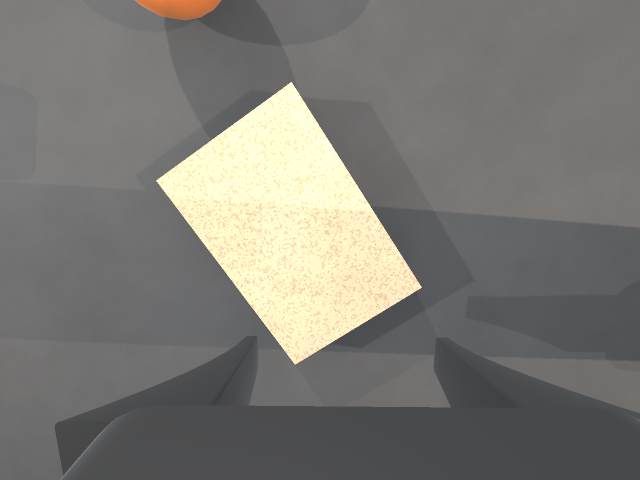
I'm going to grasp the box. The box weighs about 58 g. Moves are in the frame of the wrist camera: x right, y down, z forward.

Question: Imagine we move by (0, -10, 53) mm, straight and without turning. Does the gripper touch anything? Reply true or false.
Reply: true

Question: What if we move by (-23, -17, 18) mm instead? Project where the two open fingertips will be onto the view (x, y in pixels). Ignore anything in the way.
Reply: (211, 296) and (364, 297)

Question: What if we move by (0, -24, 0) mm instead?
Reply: (258, 286) and (434, 288)
